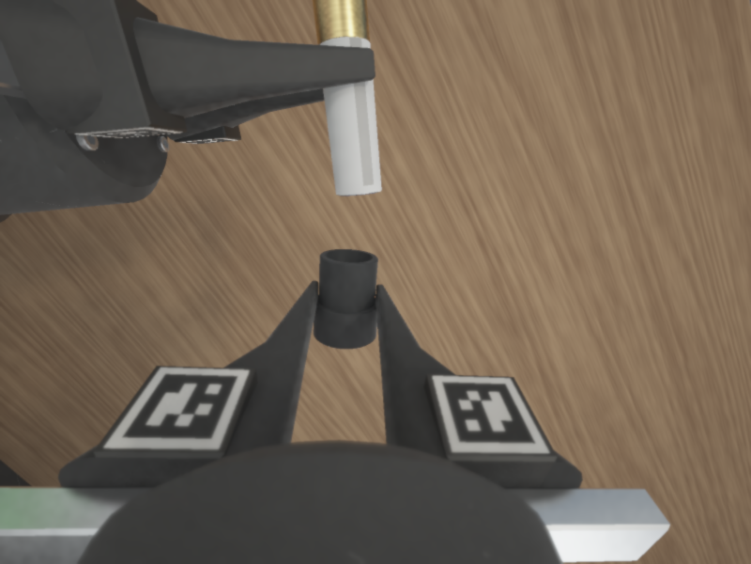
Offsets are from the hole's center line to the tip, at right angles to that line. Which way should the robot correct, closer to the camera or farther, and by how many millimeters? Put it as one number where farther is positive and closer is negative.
-5.8 mm
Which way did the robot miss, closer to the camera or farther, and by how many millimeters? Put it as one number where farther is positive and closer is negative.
+5.8 mm
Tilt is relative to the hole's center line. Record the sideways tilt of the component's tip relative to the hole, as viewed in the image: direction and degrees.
Right, 9.5°
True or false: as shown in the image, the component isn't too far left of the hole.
True
